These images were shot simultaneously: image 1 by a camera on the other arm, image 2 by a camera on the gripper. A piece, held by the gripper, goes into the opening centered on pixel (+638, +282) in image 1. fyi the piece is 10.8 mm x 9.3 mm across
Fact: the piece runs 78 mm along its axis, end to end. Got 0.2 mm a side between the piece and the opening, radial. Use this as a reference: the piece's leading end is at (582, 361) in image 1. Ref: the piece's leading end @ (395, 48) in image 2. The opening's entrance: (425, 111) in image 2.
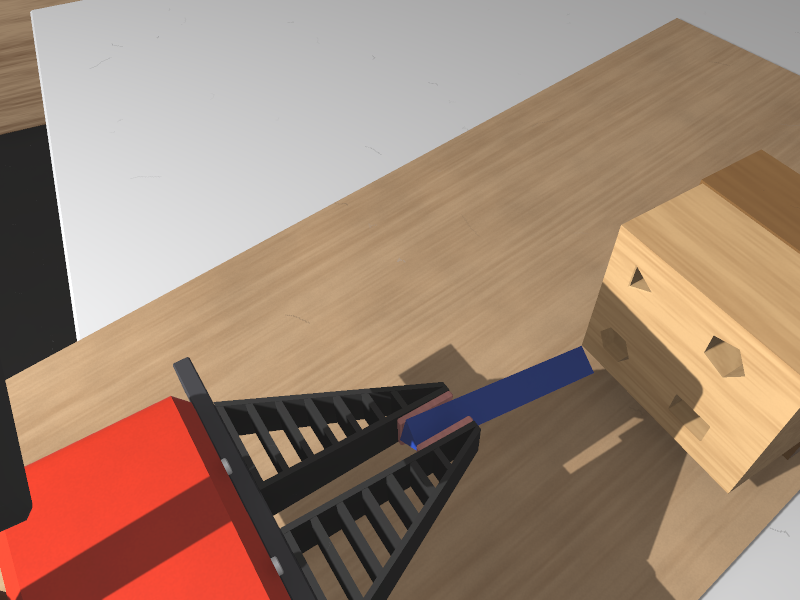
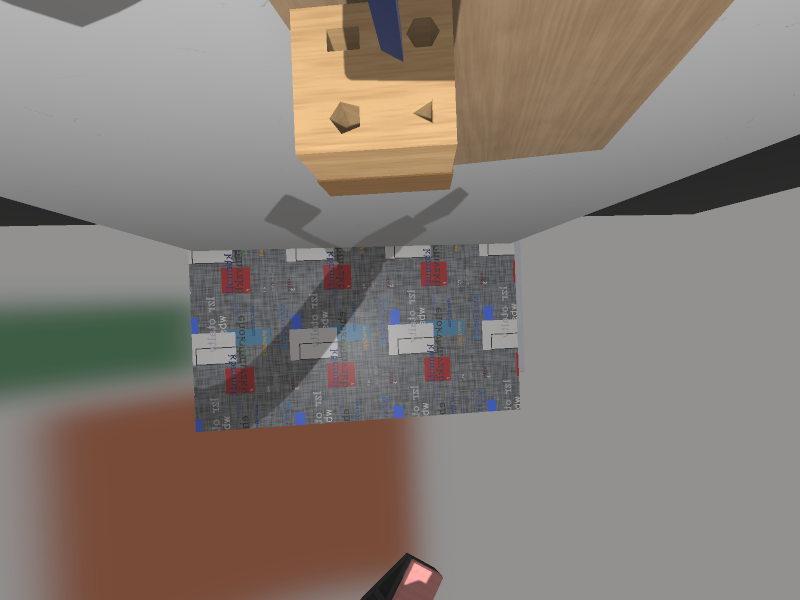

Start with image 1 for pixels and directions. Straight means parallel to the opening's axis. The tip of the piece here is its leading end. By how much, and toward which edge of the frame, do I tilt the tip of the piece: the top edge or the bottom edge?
5° toward the top edge
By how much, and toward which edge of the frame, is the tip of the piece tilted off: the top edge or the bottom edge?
5° toward the bottom edge
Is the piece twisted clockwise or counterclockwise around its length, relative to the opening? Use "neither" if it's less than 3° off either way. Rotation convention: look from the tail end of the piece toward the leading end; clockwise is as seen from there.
neither
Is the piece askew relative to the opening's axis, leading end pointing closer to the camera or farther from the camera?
Farther
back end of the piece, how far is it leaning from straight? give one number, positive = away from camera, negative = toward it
-12°
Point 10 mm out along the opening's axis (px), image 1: (619, 292)
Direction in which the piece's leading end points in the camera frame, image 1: [0.83, -0.26, 0.49]
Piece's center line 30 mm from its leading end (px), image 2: (389, 12)
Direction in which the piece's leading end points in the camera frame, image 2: [0.06, -0.24, 0.97]
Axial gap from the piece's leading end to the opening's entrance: 37.3 mm
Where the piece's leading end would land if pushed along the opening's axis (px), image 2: (401, 95)
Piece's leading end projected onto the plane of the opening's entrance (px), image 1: (656, 318)
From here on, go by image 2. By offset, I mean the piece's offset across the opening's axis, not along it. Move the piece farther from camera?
No
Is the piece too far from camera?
Yes
